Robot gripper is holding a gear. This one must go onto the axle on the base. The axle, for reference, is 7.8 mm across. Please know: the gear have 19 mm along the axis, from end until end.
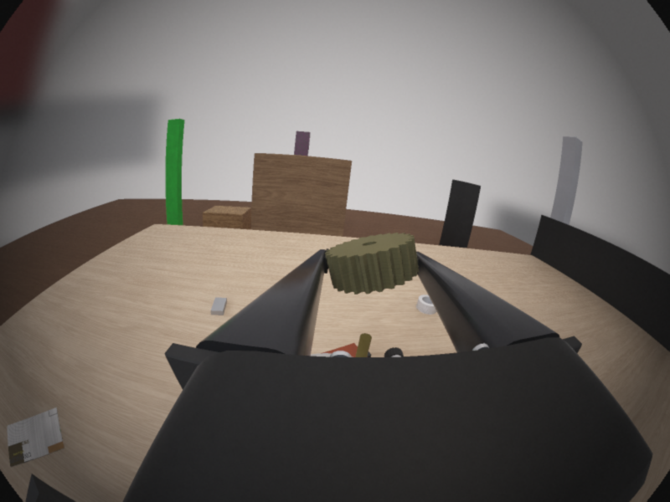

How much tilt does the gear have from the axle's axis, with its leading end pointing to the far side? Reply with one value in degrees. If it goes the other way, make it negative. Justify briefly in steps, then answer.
Leading end at [375, 275]
10 mm back along its center line: [372, 259]
If it were straight, that would be at [378, 259]
The difference has a component of 0.4 px to the far side
At about 0.63 px/mm, that's 0.4 / 0.63 = 0.6 mm
Its rear end leans asin(0.6 / 10) = 3° that way, so its leading end points to the near side
Answer: -3
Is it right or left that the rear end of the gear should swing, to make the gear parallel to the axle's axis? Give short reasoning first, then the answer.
Leading end at [375, 275]
10 mm back along its center line: [372, 259]
If it were straight, that would be at [378, 259]
The difference has a component of 6.0 px left
At about 1.77 px/mm, that's 6.0 / 1.77 = 3.4 mm
Its rear end leans asin(3.4 / 10) = 20° that way, so its leading end points right
Answer: right
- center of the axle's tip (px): [365, 336]
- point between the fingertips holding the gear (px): [369, 256]
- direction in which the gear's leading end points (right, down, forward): [0.21, 0.96, 0.20]
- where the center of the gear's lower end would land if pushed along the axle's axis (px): [363, 333]
